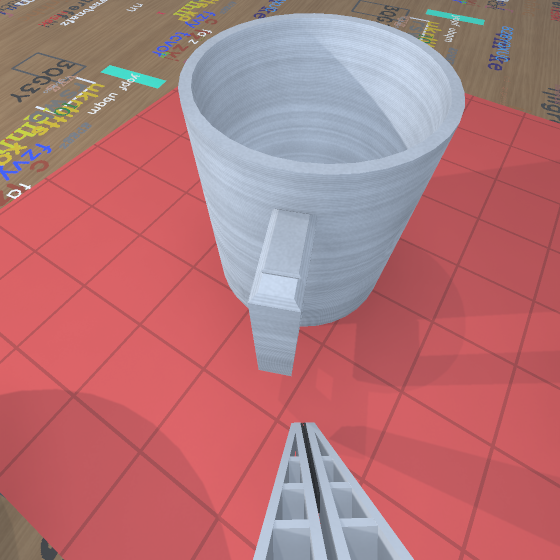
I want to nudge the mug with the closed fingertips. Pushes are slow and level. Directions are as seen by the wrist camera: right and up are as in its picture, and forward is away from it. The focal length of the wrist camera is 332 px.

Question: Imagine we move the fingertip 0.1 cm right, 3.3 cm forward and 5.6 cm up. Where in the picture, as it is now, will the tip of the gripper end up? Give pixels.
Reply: [299, 275]

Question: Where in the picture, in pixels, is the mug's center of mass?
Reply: [304, 213]

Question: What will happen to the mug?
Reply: It slides along with almost no turn.
